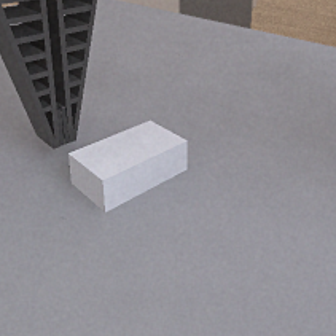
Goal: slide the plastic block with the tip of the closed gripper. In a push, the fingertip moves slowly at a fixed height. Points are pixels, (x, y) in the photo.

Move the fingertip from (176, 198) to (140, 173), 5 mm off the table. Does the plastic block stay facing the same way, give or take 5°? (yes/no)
yes
